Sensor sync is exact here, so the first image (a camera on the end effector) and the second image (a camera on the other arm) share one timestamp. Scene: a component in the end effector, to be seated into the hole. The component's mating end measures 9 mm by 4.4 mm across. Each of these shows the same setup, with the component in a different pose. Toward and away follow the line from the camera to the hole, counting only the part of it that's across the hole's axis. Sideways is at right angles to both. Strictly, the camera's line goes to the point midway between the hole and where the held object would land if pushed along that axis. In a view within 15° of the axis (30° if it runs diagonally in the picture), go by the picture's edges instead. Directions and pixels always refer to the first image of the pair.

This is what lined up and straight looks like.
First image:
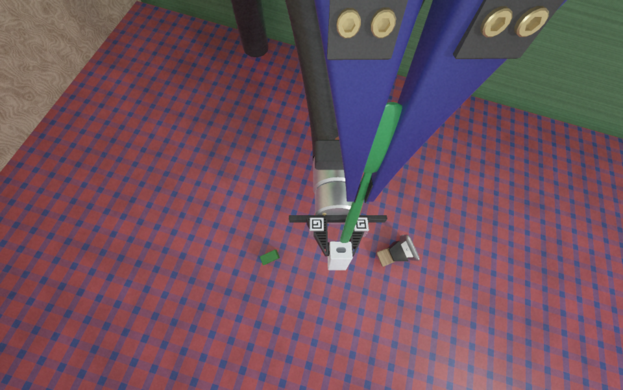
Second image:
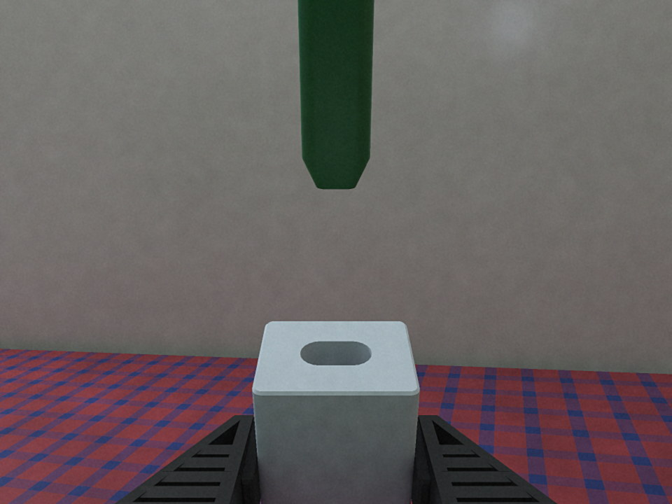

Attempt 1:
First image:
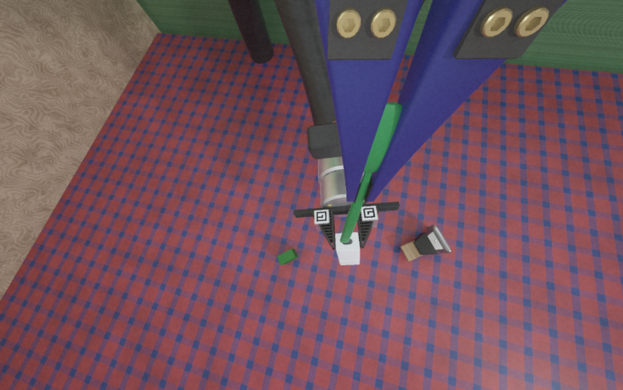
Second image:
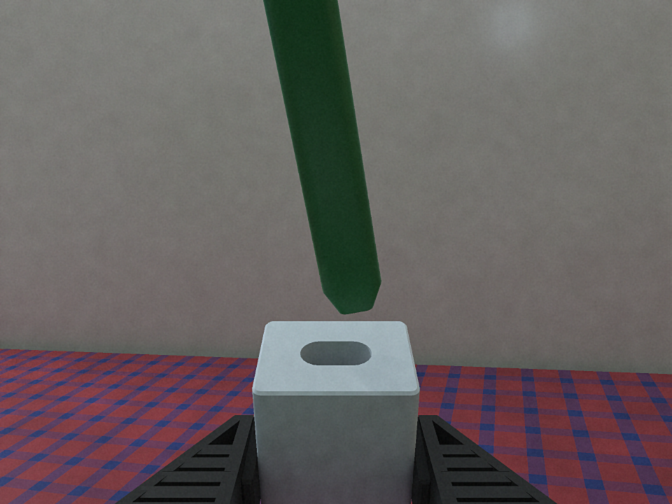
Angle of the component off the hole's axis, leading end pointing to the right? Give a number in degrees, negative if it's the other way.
-10
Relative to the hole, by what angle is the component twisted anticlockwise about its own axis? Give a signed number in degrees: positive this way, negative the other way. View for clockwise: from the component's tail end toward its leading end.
3
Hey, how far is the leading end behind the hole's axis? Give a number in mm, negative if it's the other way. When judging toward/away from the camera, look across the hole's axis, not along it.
-2.3
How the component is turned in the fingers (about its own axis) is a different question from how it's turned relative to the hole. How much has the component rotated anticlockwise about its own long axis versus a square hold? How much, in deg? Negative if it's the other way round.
3

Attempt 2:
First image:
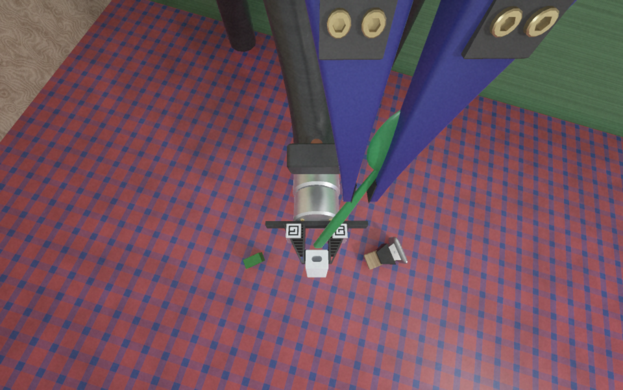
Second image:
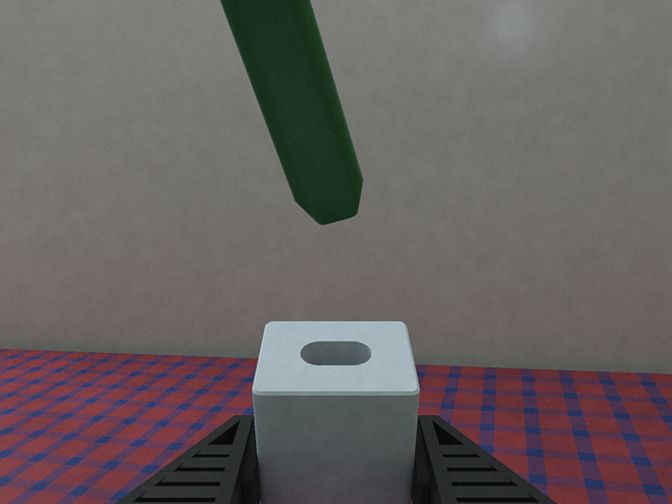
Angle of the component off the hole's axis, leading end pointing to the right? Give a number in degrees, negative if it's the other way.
-17
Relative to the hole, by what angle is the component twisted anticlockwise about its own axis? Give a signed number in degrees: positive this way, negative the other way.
0
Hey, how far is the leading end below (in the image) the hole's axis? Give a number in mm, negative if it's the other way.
-5.5
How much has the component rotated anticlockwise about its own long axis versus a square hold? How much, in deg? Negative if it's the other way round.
1

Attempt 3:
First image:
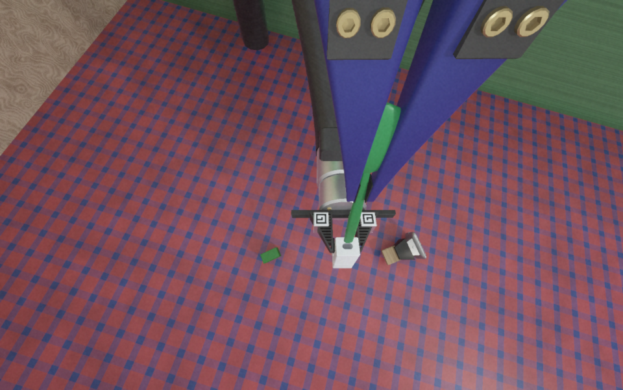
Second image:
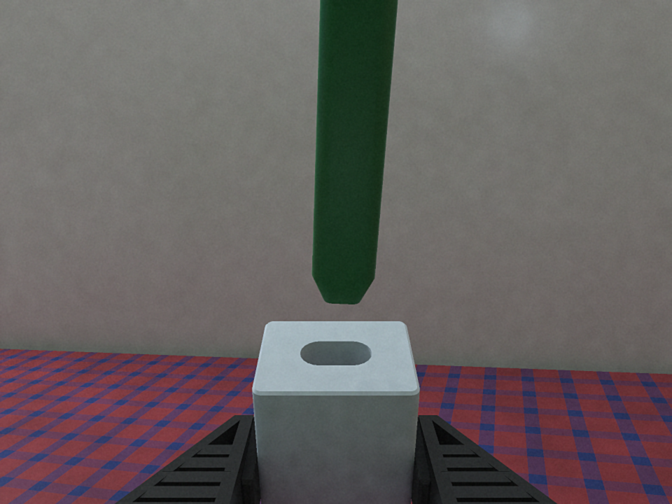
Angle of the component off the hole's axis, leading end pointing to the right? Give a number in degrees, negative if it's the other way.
2
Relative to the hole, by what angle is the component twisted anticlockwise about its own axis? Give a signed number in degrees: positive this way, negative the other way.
0
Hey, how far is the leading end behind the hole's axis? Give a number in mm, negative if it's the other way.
0.7
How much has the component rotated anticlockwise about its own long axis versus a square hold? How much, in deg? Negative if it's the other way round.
0

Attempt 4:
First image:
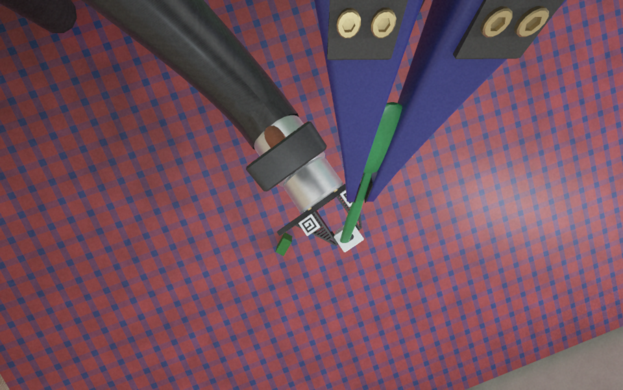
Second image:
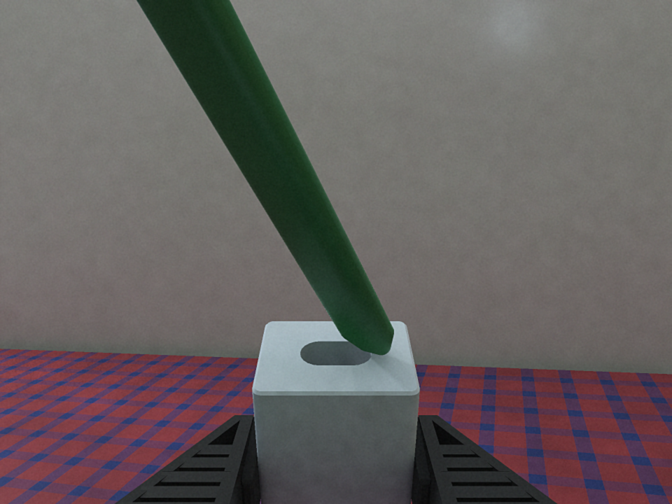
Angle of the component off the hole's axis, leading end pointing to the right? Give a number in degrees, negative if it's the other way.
-7
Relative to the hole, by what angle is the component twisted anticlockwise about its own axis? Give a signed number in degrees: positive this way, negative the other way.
-33
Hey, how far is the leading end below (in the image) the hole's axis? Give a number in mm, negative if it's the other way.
3.8
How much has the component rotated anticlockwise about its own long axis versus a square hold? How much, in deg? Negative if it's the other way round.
0

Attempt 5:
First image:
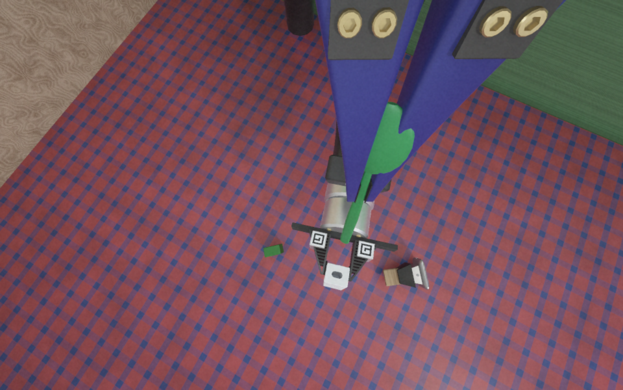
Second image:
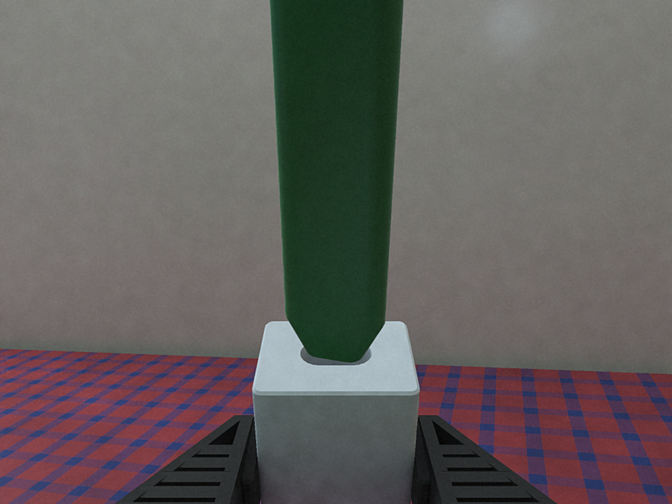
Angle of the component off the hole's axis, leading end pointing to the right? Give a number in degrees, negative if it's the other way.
-1
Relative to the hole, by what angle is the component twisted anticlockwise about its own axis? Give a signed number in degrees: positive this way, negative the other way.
-13
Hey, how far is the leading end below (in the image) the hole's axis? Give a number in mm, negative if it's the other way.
-28.4
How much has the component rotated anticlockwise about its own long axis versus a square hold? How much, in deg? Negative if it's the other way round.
-26
